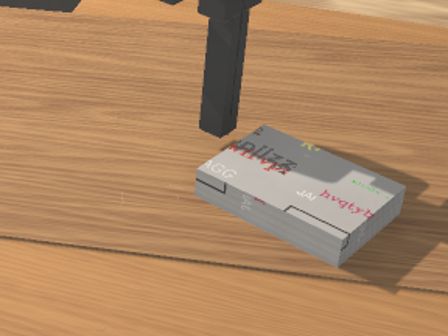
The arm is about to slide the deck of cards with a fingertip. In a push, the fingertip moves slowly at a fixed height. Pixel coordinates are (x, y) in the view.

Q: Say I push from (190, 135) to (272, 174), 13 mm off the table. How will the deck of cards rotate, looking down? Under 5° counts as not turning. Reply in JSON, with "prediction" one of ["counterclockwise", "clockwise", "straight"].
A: {"prediction": "straight"}
